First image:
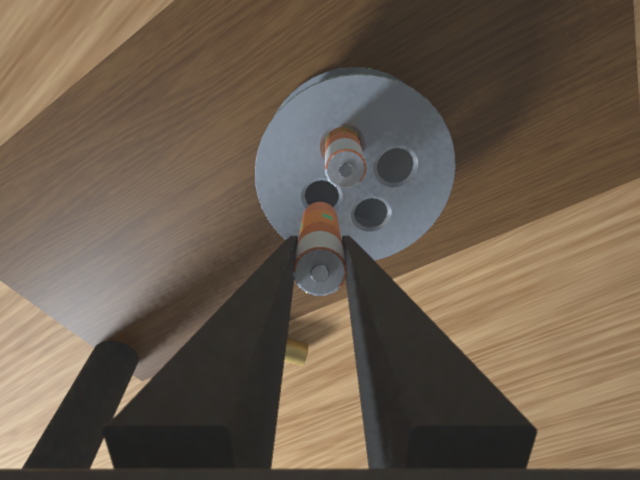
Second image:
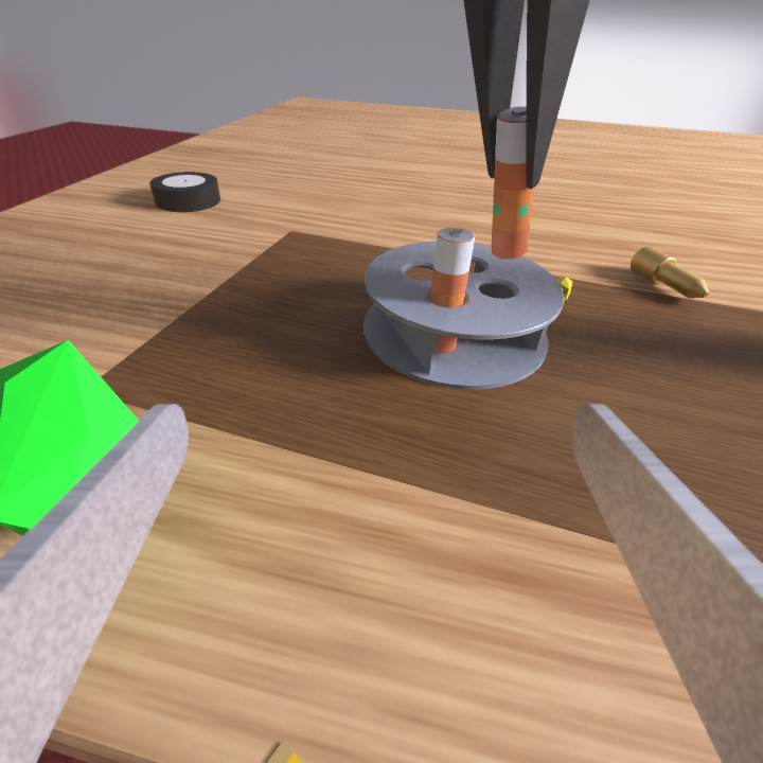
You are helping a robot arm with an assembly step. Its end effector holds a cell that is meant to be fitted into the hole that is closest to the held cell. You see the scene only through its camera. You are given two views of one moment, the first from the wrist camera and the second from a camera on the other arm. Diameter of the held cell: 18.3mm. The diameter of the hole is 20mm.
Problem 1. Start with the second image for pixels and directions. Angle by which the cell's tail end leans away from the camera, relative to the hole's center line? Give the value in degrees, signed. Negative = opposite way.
-11
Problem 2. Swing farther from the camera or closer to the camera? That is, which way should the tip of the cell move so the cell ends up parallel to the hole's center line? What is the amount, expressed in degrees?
Closer, 11 deg
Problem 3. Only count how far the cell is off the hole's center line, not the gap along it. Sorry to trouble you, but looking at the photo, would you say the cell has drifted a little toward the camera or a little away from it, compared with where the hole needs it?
away
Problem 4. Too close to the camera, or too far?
Too far.
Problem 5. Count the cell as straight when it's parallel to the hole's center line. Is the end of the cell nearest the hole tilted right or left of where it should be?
right
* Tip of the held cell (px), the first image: [319, 218]
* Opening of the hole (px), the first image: [321, 197]
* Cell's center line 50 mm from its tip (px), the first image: [319, 255]
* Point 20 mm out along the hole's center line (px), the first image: [321, 213]
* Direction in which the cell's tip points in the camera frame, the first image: [0.00, -0.34, 0.94]
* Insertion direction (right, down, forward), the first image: [0.02, -0.54, 0.84]
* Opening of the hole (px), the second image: [497, 287]
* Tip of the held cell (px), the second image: [508, 249]
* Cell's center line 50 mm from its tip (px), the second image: [516, 150]
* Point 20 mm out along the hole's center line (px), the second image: [504, 253]
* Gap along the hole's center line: 21.7 mm
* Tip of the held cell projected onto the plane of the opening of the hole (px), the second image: [500, 287]
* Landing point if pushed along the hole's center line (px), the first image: [320, 200]
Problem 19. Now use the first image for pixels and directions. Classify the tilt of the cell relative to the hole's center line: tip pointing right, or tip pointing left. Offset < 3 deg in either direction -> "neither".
neither
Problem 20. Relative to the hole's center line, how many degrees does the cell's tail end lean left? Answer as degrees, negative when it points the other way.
-1
